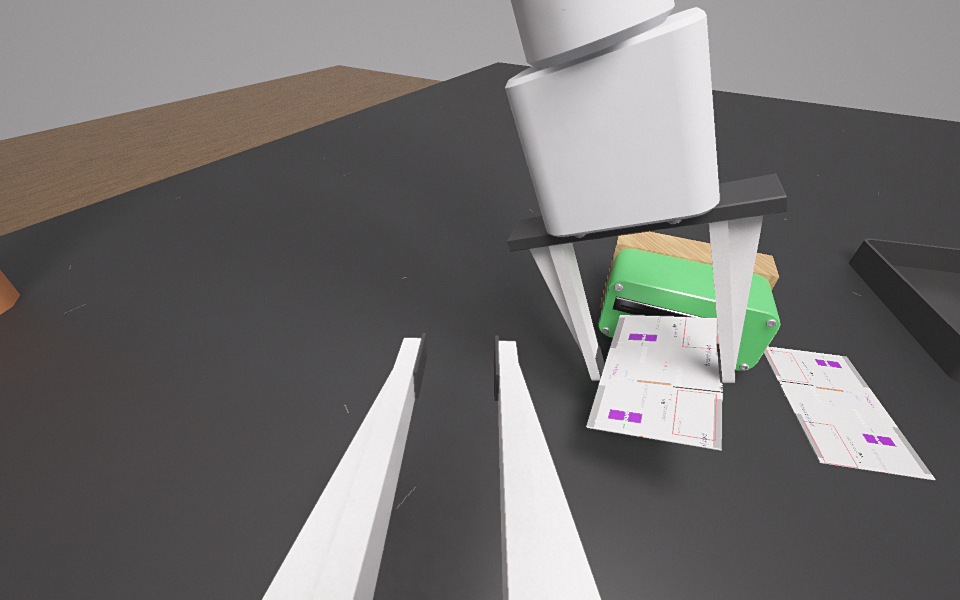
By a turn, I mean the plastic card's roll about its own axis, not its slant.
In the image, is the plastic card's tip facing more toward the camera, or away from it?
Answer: away
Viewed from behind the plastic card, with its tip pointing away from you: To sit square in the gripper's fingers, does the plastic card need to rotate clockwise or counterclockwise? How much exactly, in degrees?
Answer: 4 deg counterclockwise
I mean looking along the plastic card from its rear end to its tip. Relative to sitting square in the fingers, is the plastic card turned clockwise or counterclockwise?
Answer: clockwise
